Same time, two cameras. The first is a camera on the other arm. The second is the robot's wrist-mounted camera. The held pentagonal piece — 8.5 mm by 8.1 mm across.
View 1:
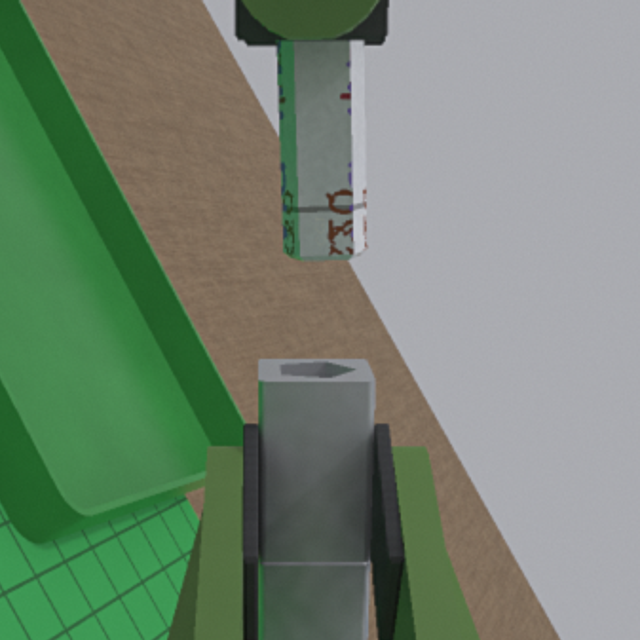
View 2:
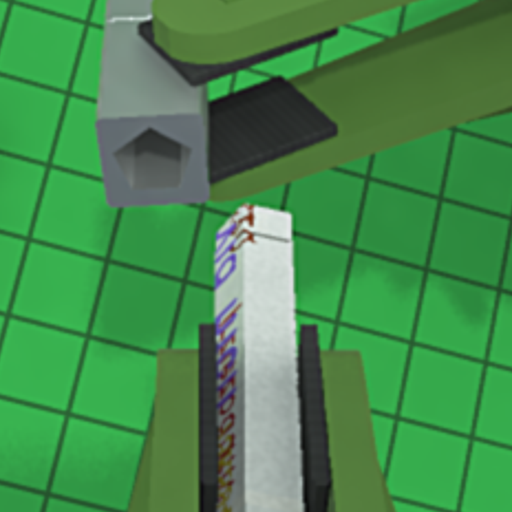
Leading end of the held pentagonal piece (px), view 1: (325, 257)
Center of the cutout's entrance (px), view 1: (314, 369)
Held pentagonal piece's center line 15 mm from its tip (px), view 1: (322, 101)
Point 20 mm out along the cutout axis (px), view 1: (317, 188)
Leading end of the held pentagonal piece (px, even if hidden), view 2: (257, 229)
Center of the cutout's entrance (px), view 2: (153, 161)
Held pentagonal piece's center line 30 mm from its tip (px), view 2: (260, 443)
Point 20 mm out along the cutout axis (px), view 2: (149, 275)
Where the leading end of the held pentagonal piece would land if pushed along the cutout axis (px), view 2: (253, 153)
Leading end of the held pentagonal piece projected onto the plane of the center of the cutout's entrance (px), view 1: (323, 392)
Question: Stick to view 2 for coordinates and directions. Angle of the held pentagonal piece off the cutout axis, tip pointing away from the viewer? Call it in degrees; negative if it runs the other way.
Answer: -2
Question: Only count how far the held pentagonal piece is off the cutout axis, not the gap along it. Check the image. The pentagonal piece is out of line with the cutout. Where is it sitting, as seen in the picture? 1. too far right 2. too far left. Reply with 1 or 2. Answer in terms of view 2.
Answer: 1
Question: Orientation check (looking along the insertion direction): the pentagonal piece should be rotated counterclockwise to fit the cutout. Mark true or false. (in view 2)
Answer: False
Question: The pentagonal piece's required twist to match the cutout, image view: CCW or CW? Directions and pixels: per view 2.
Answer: CW
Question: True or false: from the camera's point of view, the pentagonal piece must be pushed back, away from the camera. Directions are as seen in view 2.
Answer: True
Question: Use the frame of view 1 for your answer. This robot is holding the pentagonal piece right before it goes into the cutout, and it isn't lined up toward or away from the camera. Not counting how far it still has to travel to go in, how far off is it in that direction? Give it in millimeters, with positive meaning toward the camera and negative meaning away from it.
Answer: +11.6 mm
